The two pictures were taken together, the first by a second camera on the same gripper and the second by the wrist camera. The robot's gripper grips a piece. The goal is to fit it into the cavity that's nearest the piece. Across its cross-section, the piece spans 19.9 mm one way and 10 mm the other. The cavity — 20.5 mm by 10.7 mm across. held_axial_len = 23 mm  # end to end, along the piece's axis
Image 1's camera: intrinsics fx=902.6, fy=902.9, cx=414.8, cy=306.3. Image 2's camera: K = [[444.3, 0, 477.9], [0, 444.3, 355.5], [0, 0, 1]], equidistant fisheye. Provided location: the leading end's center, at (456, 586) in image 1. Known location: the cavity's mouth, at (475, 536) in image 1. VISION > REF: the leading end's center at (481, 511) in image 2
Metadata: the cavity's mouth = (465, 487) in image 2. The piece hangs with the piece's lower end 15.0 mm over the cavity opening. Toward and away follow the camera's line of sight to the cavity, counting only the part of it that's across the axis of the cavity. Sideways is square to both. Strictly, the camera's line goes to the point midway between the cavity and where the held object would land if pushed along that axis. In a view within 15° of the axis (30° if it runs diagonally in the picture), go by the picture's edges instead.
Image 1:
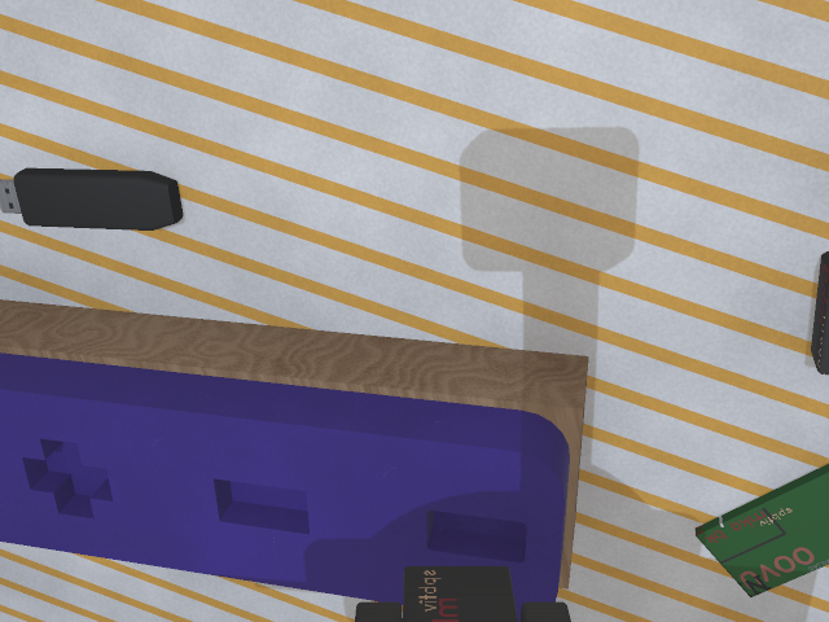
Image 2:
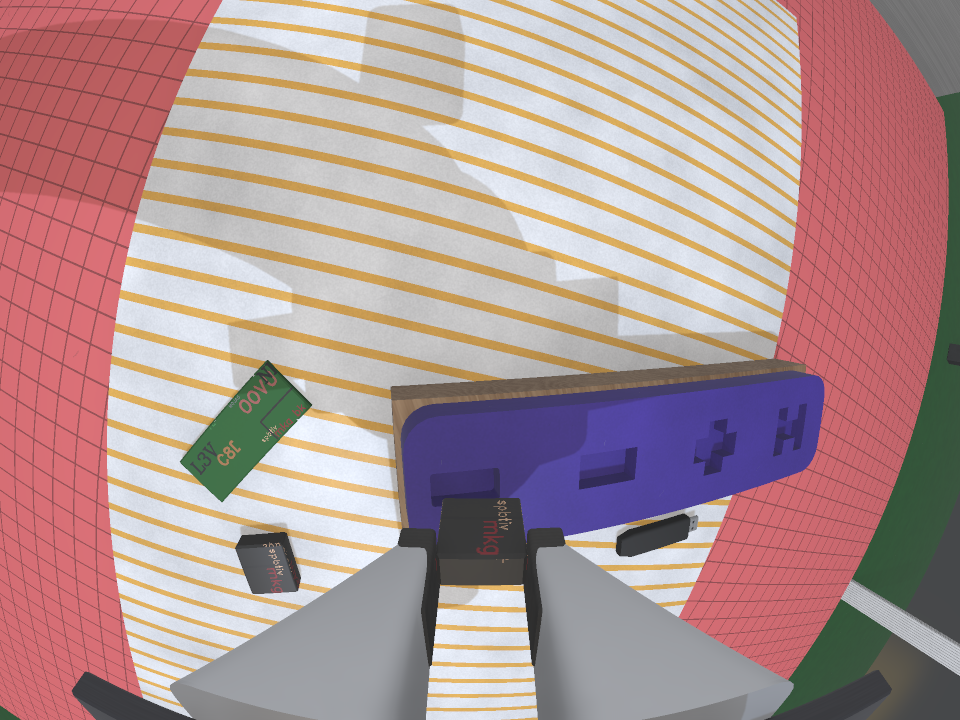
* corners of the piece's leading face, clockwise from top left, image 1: (408, 567), (504, 567), (503, 604), (408, 604)
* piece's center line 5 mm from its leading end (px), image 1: (457, 602)
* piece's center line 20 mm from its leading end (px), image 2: (481, 563)
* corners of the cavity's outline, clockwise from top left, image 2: (429, 474), (499, 467), (499, 499), (431, 507)
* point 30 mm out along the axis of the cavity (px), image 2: (490, 539)
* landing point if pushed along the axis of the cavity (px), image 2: (470, 488)
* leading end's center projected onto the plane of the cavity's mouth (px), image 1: (469, 533)

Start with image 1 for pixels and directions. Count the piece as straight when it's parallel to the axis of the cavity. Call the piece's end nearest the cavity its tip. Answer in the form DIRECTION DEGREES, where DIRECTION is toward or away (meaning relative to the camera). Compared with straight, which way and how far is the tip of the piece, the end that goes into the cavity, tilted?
away 11

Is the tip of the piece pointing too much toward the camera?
No

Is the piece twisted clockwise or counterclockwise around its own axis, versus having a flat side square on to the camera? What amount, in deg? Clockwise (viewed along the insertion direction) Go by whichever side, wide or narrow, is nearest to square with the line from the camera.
clockwise, 4°

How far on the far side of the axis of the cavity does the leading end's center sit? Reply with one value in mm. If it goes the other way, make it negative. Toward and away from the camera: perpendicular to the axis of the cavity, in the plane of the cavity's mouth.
0

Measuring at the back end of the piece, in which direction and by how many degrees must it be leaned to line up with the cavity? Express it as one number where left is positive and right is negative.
+11°

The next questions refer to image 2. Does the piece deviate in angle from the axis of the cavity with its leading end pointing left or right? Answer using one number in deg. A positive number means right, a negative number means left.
15

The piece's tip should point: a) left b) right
a
